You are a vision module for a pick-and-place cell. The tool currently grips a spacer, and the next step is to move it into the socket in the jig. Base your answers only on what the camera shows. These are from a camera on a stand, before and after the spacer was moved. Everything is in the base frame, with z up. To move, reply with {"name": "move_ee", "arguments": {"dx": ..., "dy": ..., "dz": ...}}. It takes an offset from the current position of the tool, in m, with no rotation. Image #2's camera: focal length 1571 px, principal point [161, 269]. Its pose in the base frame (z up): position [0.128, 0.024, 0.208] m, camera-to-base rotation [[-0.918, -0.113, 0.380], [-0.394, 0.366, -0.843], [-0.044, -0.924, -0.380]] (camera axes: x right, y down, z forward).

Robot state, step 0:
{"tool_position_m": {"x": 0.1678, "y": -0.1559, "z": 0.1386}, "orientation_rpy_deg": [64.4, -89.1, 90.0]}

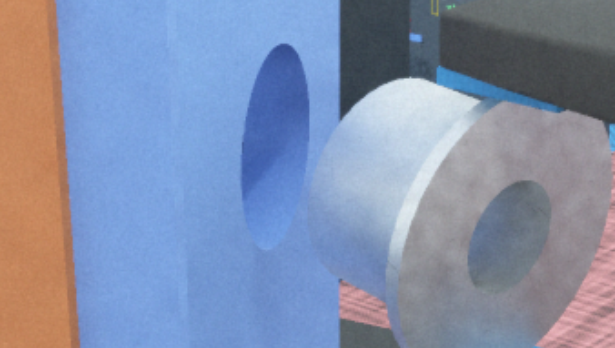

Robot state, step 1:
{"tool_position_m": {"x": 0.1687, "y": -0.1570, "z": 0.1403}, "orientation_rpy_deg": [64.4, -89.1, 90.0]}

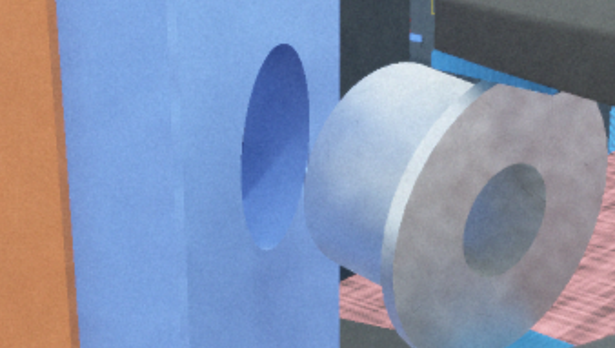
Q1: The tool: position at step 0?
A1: {"x": 0.1678, "y": -0.1559, "z": 0.1386}

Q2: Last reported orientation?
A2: [64.4, -89.1, 90.0]

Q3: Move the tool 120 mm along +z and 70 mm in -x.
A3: {"name": "move_ee", "arguments": {"dx": -0.0700, "dy": 0.0000, "dz": 0.1200}}
